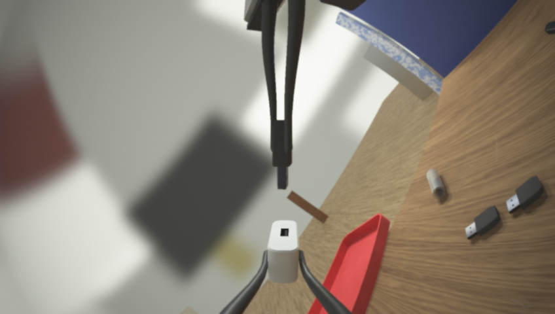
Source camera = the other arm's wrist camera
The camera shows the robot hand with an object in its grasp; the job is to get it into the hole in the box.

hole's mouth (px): (284, 232)
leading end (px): (283, 187)
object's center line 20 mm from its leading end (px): (282, 150)
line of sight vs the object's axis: 78.1 degrees
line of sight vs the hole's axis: 66.6 degrees
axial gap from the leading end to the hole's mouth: 28 mm

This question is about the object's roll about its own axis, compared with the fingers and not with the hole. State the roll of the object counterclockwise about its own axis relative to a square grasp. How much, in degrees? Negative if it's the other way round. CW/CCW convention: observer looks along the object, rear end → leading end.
-27.7

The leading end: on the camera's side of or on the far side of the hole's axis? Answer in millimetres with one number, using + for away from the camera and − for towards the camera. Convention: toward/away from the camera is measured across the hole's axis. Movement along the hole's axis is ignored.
-4

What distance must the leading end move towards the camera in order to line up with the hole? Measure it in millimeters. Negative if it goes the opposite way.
-4

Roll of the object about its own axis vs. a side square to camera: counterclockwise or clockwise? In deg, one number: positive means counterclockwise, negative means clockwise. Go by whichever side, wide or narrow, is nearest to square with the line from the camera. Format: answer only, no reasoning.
-7.0

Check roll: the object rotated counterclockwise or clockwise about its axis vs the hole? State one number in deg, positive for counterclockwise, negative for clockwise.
-5.1
